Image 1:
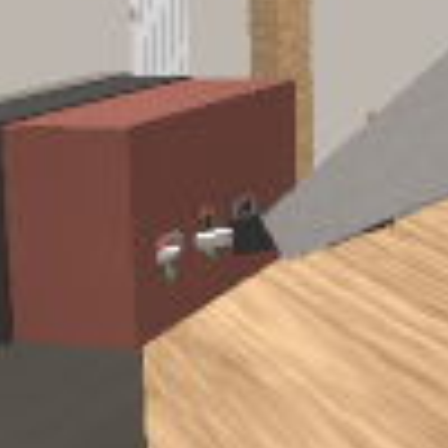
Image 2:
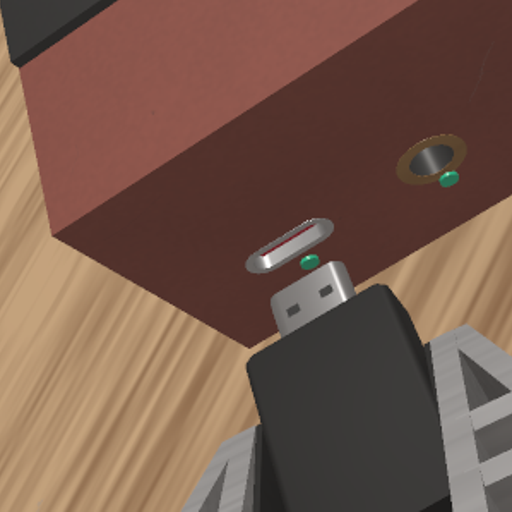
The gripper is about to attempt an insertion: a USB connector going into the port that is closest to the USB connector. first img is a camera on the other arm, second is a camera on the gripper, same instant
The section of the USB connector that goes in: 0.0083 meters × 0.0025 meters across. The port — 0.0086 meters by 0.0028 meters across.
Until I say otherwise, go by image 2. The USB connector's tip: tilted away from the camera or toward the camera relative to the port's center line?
Away

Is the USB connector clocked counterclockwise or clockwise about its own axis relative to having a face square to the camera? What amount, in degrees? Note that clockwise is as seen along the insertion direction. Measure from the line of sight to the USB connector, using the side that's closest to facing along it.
14 degrees counterclockwise

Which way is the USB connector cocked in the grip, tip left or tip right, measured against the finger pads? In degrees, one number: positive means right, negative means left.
-4

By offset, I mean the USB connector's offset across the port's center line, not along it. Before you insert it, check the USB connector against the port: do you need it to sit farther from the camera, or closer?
Farther

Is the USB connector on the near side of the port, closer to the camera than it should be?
Yes

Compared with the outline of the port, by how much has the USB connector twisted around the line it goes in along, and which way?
Clockwise, 5°.

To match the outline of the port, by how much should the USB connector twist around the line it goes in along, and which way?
Anticlockwise, 5°.
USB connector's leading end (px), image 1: (203, 240)
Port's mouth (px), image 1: (168, 247)
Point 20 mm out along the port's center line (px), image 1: (287, 254)
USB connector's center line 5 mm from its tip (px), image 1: (233, 234)
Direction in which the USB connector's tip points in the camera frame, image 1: [-0.94, 0.10, 0.34]
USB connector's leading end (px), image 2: (307, 283)
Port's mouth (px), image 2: (289, 246)
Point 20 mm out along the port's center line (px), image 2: (352, 422)
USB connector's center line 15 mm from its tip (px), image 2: (350, 402)
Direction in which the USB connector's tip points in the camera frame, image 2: [-0.24, -0.57, 0.79]
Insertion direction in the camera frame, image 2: [-0.29, -0.72, 0.63]
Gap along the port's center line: 6 mm
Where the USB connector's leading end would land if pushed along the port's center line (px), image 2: (290, 237)
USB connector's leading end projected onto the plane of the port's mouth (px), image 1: (170, 238)
